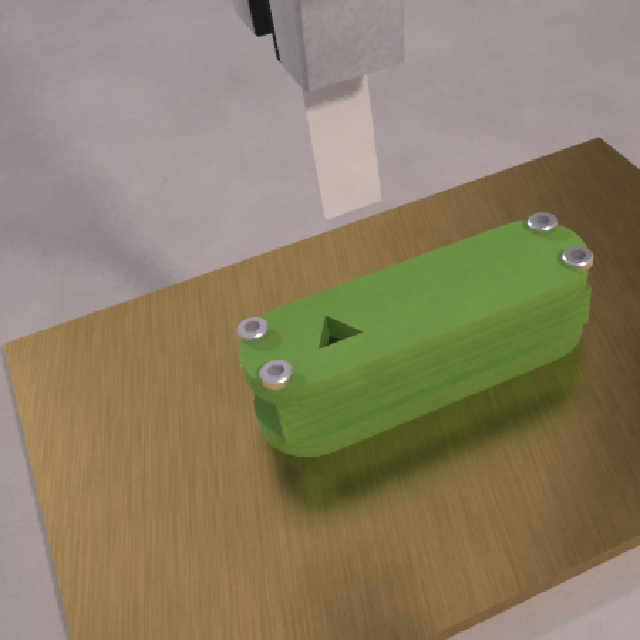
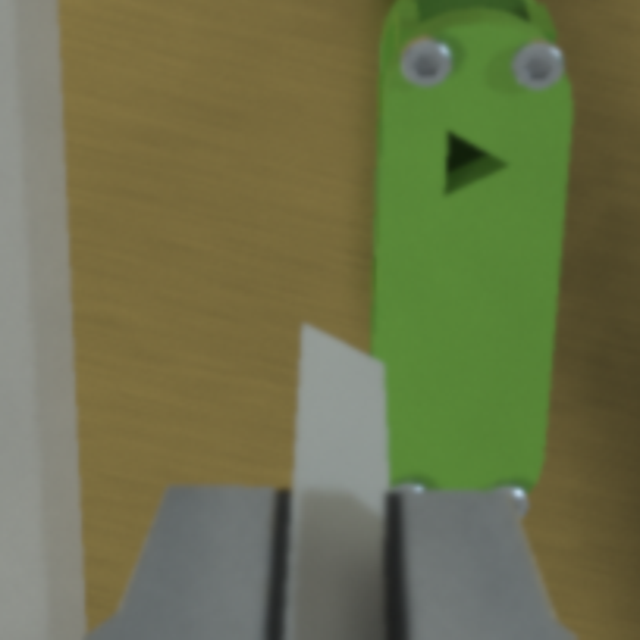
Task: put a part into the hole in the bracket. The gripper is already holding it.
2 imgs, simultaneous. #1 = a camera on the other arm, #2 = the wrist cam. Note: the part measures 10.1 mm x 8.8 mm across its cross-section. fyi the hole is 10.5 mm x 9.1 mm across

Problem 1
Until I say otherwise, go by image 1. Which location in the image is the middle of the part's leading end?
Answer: [346, 201]

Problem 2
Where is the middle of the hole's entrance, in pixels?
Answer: [335, 331]

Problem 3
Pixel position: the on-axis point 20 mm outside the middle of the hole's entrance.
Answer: [322, 258]

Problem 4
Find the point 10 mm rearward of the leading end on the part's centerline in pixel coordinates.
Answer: [338, 148]

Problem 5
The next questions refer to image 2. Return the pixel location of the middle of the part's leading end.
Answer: [329, 362]

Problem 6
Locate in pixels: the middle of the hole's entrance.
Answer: [467, 164]

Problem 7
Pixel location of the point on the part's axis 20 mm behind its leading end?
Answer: [326, 495]

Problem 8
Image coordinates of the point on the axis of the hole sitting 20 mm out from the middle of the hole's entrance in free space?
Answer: [481, 239]

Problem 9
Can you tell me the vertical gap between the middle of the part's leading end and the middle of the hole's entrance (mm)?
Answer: 44.8

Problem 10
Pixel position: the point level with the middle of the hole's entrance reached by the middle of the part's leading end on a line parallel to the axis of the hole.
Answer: [333, 165]

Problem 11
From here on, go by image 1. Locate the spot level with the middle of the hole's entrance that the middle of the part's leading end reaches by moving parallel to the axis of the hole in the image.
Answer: [374, 385]

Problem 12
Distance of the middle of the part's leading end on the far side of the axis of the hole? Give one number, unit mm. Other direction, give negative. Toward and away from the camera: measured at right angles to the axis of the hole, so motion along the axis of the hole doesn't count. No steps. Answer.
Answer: -17.7

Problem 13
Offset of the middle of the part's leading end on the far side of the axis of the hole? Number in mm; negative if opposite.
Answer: -17.7

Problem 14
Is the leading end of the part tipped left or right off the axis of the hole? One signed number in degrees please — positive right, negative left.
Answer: 0

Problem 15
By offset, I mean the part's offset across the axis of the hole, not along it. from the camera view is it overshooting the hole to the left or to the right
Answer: to the right

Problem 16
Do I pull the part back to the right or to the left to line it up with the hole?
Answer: left
